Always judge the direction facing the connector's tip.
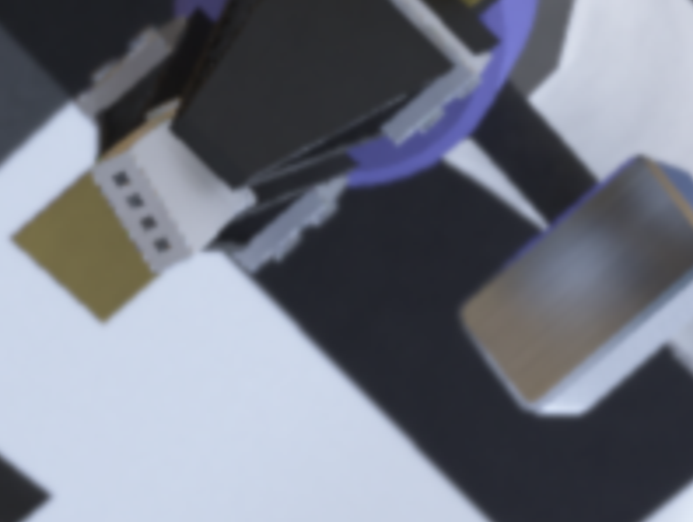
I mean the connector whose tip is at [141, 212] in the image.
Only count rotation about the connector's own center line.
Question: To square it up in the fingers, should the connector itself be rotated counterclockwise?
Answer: Yes
